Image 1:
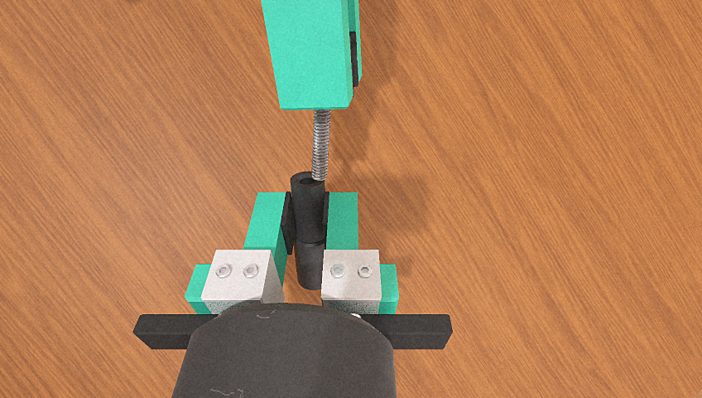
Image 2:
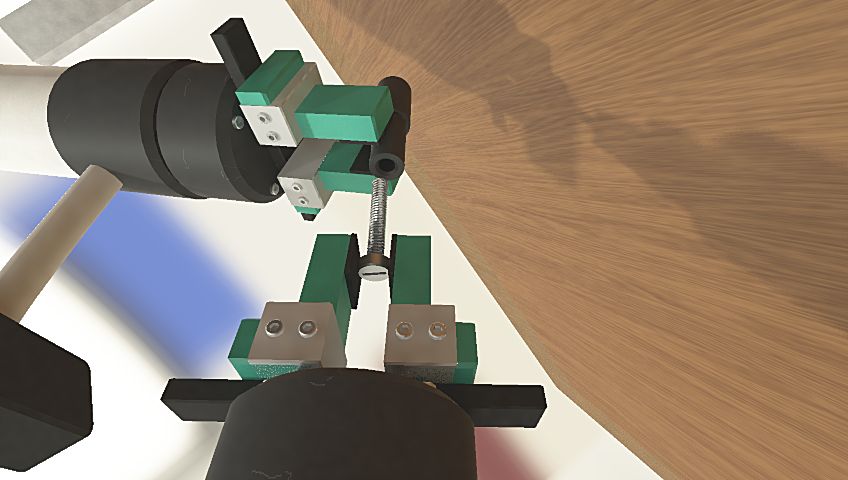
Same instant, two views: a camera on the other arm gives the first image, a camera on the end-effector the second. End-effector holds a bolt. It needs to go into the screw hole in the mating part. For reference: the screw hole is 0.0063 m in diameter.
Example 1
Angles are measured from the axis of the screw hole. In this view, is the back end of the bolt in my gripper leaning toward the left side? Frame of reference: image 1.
No

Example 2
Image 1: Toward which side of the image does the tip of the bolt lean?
Left

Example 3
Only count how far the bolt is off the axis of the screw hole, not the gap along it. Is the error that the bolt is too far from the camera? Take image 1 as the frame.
No

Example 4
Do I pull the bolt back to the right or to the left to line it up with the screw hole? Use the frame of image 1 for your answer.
left

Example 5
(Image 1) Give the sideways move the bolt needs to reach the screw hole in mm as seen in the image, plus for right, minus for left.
-4.4 mm

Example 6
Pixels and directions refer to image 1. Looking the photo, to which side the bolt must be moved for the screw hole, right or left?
Left
